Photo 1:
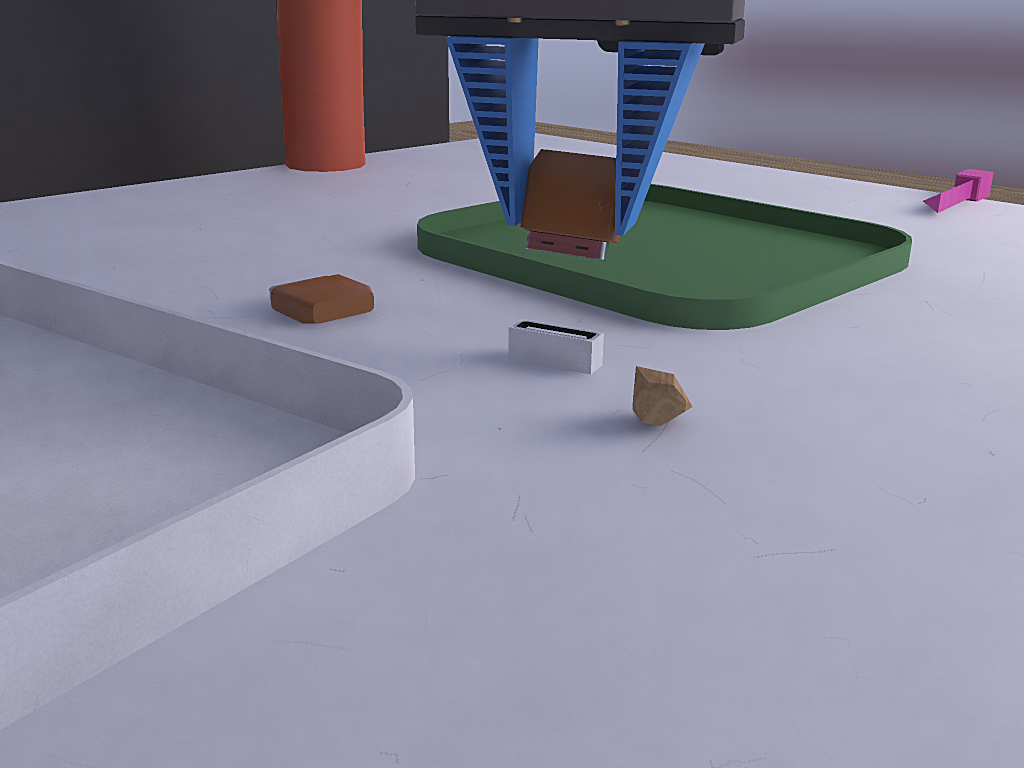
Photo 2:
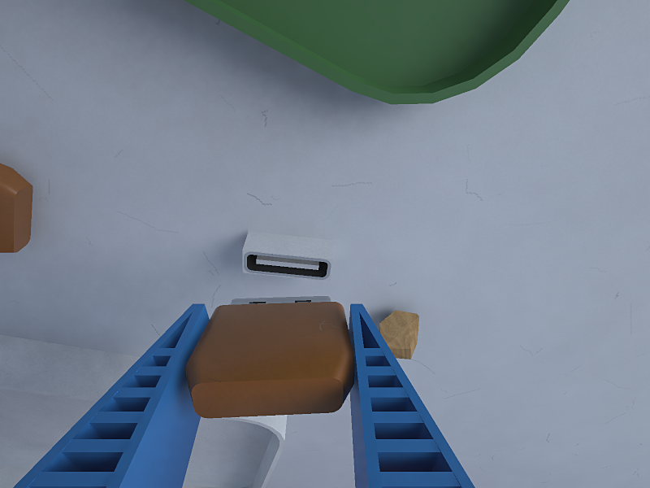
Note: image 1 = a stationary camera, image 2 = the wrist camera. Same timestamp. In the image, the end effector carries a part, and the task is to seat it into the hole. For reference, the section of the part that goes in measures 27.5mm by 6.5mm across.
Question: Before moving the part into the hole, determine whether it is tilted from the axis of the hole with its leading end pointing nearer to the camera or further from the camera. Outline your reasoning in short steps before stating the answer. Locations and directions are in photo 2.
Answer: If it were straight, the part would be seen about 46° from end-on
It's seen about 30° from end-on
Its rear end leans 46 - 30 = 16° nearer to the camera, so its leading end points further from the camera
Answer: Further
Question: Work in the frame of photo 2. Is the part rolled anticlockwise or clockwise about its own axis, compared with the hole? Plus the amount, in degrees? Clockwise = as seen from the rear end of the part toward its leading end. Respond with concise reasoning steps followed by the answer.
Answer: Across its leading end, its midline runs from [231, 308] to [331, 305]
Matched to the hole, that would run from [231, 303] to [330, 311]
So it's rolled about 7° anticlockwise
Answer: Anticlockwise, 7 degrees
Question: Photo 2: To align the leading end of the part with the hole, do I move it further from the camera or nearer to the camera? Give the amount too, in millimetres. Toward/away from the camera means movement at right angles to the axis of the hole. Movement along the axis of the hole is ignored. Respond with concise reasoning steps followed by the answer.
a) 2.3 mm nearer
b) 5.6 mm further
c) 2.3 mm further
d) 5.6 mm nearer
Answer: Photo 2: leading end at [281, 307], hole at [287, 266]
Photo 1: leading end at [565, 254], hole at [555, 330]
Let g be the gap along the axis, d the offset away from photo 2's camera, and s the offset to the right in photo 2
s ≈ 0.0 mm
In photo 2 it looks 11.5 mm out along the axis: 0.63 g + 0.77 d = 11.5
In photo 1 it looks 25.5 mm out along the axis: 0.95 g - 0.29 d - 0.14 s = 25.5
Solving: g = 25.1 mm, d = -5.6 mm
Answer: b
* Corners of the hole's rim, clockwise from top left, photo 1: [514, 326], [523, 321], [597, 333], [589, 339]
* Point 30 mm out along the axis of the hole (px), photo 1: [558, 244]
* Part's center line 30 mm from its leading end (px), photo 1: [579, 165]
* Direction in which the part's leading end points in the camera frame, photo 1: [-0.15, 0.98, 0.12]
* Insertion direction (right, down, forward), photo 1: [-0.01, 0.93, 0.37]
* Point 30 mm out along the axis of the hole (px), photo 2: [277, 334]
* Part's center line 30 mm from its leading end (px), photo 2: [270, 384]
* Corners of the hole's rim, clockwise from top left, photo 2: [247, 254], [328, 262], [325, 277], [247, 269]
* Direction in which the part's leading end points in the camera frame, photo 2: [-0.05, -0.33, 0.94]
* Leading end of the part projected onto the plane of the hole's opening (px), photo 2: [289, 253]
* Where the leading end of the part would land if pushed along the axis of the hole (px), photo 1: [563, 325]
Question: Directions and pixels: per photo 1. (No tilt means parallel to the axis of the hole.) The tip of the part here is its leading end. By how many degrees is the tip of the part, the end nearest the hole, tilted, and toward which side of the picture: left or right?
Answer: 7° to the left
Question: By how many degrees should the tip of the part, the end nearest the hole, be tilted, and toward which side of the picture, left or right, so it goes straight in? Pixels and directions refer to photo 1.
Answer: 7° to the right
